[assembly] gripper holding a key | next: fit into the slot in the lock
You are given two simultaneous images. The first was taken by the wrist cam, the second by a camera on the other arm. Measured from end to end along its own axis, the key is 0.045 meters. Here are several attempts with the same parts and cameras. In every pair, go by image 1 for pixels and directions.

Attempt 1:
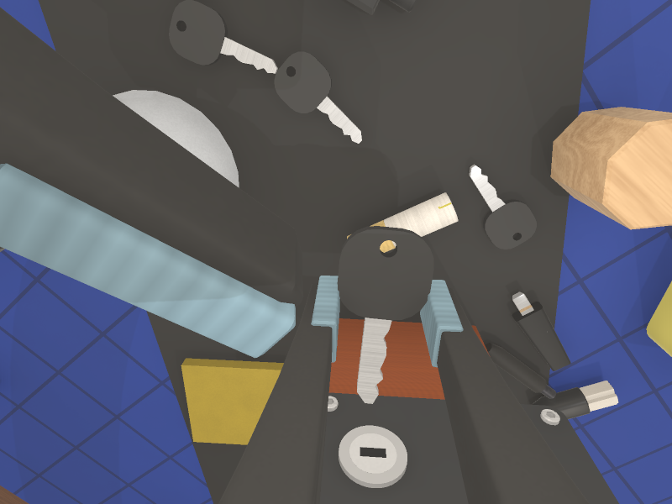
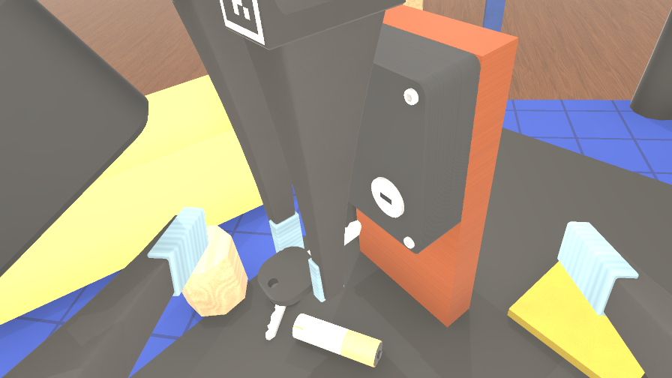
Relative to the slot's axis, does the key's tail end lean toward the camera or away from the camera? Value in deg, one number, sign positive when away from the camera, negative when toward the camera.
9

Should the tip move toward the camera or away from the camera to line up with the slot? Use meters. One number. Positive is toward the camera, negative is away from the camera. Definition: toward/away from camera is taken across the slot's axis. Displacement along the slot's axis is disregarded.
0.002

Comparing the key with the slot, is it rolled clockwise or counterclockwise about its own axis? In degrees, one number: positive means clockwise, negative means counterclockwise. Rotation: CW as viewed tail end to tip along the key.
0
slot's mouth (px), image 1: (372, 452)
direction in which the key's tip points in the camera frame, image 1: [-0.09, 0.96, 0.26]

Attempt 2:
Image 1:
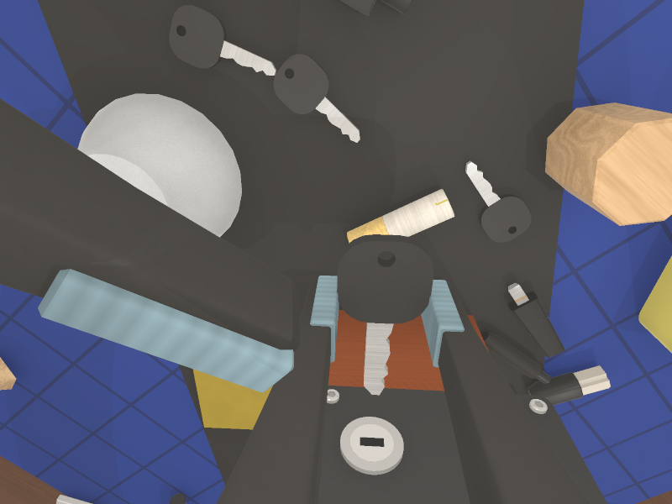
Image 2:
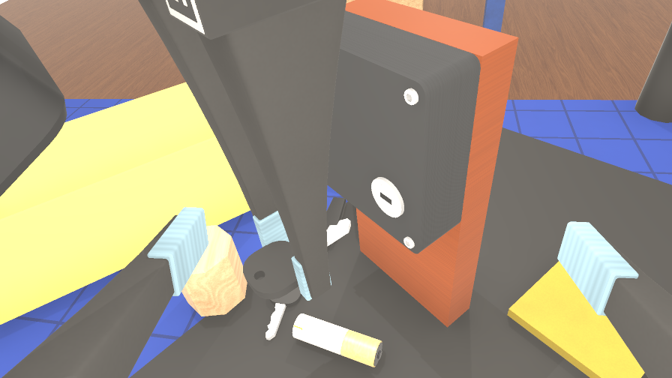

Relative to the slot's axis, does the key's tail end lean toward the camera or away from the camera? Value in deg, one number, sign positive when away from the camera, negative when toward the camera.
0

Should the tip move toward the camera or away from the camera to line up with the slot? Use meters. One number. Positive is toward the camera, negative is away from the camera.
0.000

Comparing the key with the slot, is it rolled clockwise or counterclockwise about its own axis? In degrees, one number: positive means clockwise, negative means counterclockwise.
0
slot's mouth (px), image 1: (371, 441)
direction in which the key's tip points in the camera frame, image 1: [-0.02, 0.90, 0.44]

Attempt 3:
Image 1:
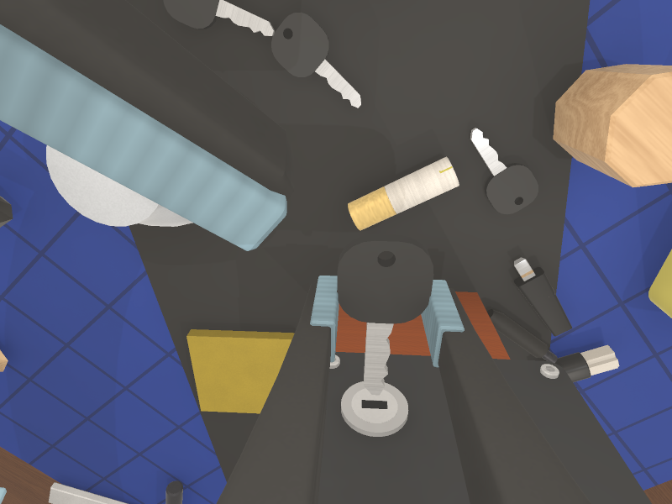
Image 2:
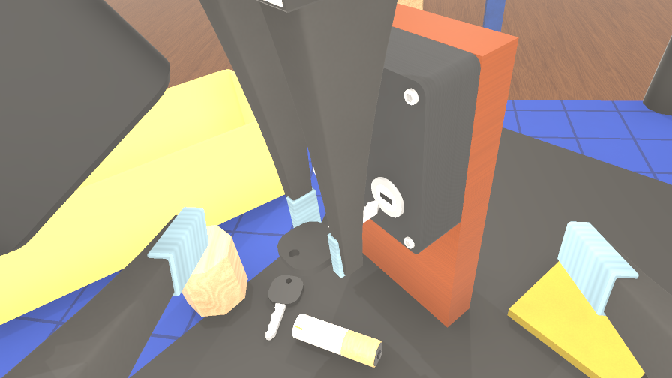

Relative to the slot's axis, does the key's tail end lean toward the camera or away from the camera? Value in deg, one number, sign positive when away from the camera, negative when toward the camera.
0

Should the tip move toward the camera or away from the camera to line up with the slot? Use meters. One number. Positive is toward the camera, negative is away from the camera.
0.000

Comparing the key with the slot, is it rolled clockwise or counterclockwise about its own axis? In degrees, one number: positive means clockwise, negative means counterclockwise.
0
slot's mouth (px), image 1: (374, 404)
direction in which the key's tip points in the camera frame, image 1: [-0.02, 0.90, 0.44]

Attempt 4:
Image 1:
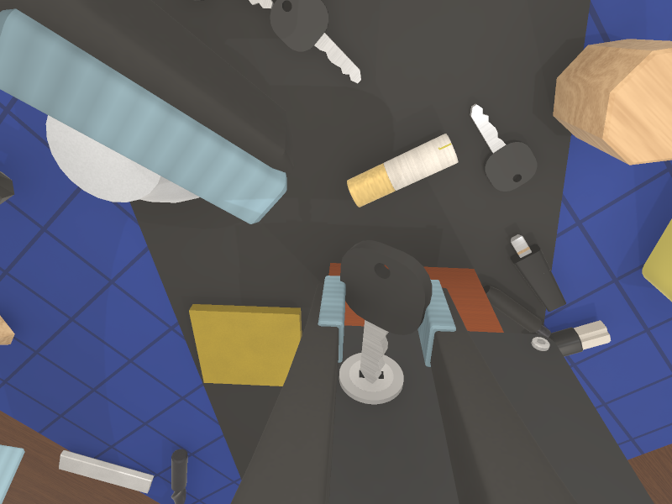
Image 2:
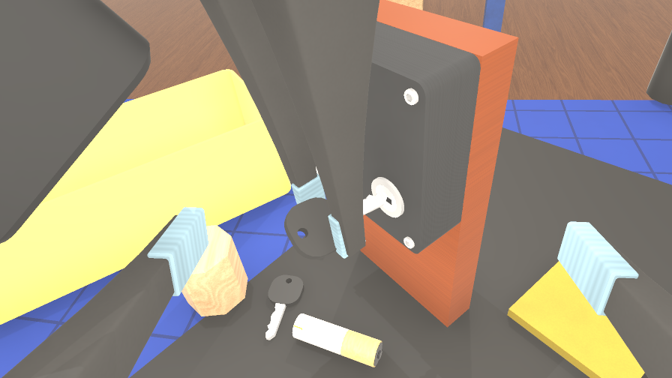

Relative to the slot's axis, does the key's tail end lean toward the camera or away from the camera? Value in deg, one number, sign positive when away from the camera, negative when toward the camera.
-8

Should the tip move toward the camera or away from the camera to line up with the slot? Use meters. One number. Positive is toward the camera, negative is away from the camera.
-0.002

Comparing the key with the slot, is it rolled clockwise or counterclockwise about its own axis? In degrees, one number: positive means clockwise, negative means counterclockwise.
32
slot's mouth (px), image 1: (371, 374)
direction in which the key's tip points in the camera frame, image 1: [-0.03, 0.79, 0.61]
